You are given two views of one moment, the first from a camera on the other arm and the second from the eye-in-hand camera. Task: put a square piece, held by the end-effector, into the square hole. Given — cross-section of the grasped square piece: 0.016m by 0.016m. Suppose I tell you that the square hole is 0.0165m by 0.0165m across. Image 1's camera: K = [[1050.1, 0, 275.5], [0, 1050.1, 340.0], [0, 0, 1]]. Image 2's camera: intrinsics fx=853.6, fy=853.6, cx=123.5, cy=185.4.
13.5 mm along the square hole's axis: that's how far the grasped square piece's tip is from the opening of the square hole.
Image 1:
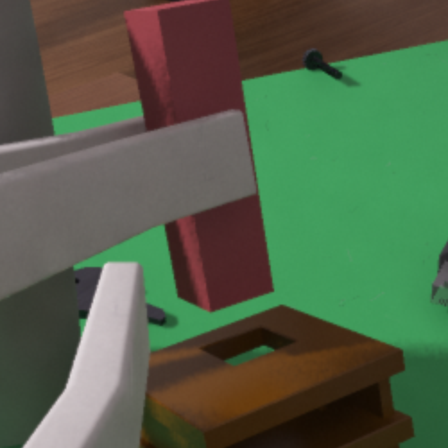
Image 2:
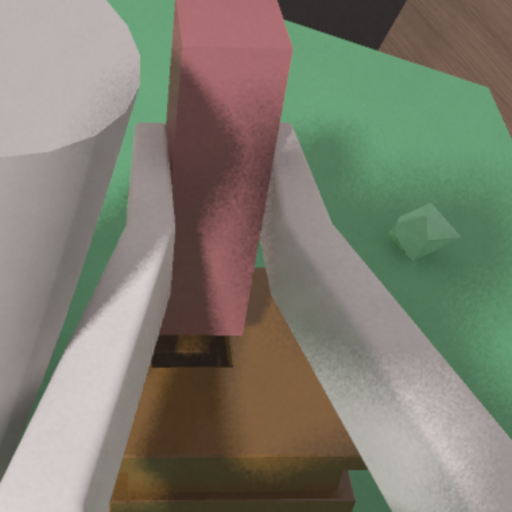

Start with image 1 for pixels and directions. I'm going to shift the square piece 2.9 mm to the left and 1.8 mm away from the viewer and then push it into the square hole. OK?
No. That move goes the wrong way. Move the square piece 2.9 mm to the right and 1.8 mm away from the viewer. Then slide it straight in.
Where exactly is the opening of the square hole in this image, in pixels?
(248, 344)
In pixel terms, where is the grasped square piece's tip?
(225, 294)
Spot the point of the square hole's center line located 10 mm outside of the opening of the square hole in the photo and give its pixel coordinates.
(240, 303)
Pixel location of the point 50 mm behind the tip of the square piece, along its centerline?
(186, 67)
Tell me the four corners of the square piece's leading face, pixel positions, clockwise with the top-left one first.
(177, 297), (238, 277), (274, 291), (210, 312)
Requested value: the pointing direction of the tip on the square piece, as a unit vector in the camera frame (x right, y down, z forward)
[0.14, 0.92, 0.36]
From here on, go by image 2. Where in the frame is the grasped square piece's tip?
(197, 303)
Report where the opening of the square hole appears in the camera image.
(189, 334)
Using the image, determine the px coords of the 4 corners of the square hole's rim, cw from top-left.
(149, 305), (224, 304), (233, 365), (152, 366)
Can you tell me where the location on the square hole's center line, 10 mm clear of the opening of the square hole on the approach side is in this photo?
(192, 302)
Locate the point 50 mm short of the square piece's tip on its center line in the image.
(223, 90)
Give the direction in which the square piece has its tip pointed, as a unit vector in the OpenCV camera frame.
[-0.03, 0.77, 0.63]
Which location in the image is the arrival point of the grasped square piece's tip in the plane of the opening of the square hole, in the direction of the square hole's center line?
(192, 347)
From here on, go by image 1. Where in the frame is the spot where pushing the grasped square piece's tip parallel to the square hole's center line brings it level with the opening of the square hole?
(236, 349)
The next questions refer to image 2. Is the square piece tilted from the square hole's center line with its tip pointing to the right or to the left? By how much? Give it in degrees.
Left, 1 deg
